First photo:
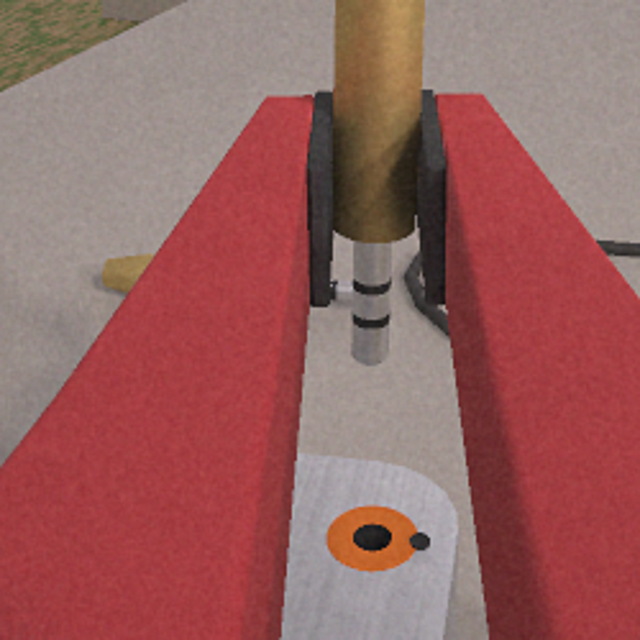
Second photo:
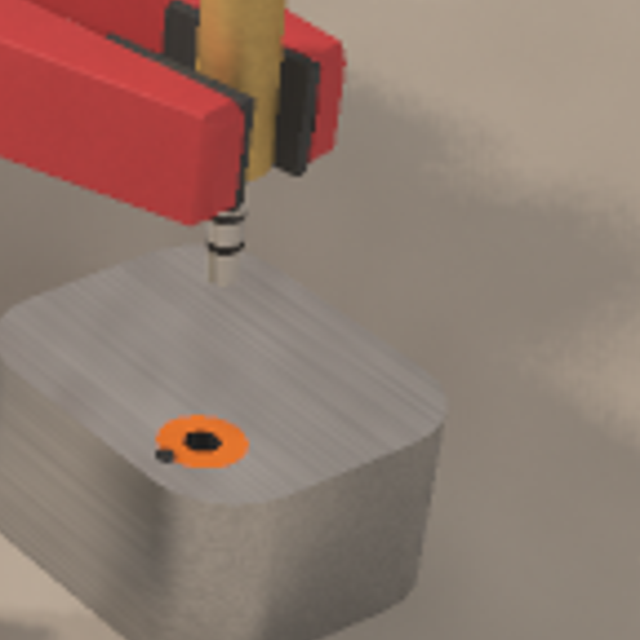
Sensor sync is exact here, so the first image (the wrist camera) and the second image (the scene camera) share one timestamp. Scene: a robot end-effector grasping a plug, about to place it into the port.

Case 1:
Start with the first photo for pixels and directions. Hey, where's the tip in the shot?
(369, 358)
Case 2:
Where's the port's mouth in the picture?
(372, 537)
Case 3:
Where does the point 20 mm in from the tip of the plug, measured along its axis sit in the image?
(375, 162)
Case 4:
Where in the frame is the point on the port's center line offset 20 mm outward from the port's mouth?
(370, 359)
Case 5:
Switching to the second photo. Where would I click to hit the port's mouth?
(202, 442)
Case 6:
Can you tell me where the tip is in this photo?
(222, 280)
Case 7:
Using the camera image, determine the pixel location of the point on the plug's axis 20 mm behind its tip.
(235, 108)
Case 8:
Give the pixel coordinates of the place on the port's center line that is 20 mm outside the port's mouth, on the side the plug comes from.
(221, 281)
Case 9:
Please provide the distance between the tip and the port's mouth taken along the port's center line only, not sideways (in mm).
20
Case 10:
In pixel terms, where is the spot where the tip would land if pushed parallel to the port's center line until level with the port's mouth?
(202, 441)
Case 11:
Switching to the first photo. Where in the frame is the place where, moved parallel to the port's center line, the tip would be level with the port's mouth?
(371, 537)
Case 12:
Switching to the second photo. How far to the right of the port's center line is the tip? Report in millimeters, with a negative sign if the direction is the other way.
0
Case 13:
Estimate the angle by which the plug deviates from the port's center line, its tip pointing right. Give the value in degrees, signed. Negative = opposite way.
2
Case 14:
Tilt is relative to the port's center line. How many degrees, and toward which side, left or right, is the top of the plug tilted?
2 degrees, left
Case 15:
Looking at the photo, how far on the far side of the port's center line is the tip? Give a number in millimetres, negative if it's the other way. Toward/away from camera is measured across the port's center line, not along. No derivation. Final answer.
0
